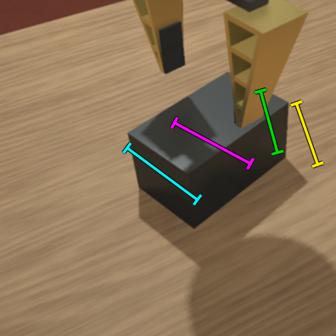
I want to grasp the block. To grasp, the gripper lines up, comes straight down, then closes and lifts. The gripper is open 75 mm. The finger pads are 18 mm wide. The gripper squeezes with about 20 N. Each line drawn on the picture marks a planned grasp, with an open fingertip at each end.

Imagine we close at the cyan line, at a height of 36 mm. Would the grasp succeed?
Yes
